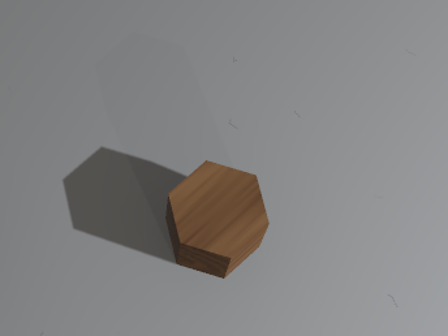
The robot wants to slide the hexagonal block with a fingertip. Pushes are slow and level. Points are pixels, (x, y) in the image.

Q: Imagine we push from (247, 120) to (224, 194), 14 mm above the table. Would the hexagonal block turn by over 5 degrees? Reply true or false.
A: false
